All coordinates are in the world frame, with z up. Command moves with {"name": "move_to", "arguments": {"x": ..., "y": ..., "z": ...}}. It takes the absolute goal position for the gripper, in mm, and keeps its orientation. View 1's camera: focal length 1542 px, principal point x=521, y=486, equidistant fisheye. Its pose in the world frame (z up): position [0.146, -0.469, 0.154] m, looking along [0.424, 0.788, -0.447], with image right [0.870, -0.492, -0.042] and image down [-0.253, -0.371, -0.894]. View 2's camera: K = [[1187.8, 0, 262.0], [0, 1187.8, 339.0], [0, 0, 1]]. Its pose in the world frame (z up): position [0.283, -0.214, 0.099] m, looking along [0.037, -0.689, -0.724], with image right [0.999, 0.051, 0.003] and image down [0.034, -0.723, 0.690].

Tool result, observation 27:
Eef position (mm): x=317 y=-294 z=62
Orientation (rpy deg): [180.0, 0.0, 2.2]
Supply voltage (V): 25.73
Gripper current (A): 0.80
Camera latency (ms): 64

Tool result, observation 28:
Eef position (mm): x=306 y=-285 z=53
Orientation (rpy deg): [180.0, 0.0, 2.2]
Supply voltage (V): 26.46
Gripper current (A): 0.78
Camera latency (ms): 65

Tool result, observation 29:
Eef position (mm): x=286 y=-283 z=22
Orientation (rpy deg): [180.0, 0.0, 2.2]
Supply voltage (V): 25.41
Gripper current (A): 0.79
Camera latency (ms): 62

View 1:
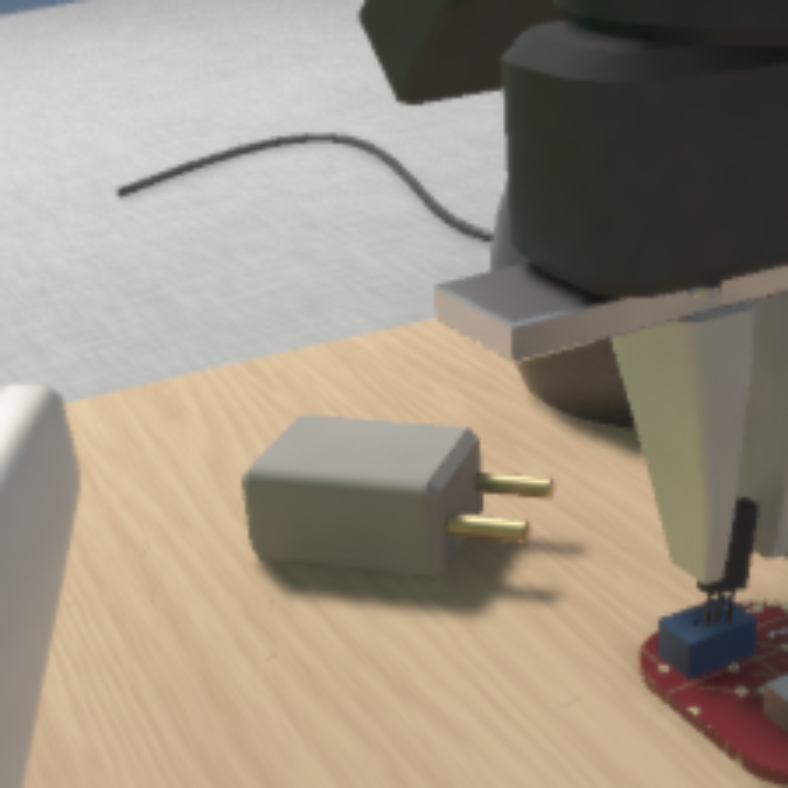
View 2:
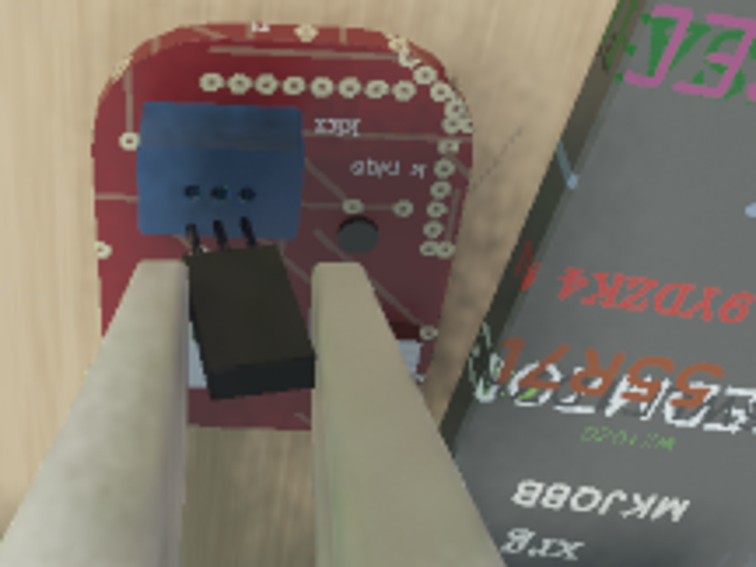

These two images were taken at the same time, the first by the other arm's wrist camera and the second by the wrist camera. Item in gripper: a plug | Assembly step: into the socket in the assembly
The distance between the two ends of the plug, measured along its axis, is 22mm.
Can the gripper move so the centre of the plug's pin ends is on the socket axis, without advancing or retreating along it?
{"name": "move_to", "arguments": {"x": 286, "y": -280, "z": 22}}

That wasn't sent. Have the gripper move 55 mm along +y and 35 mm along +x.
{"name": "move_to", "arguments": {"x": 321, "y": -228, "z": 22}}

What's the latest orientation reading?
[180.0, 0.0, 2.2]

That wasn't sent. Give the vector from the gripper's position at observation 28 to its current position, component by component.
x=-20 y=2 z=-31
